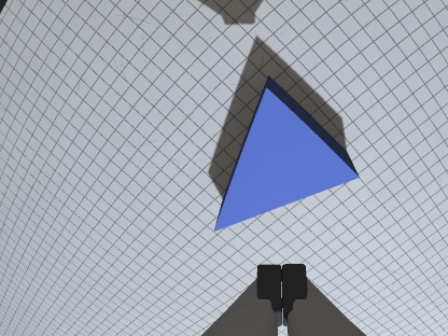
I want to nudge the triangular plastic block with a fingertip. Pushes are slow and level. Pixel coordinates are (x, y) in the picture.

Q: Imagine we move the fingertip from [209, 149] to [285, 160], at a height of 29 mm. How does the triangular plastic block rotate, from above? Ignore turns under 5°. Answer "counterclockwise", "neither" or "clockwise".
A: neither
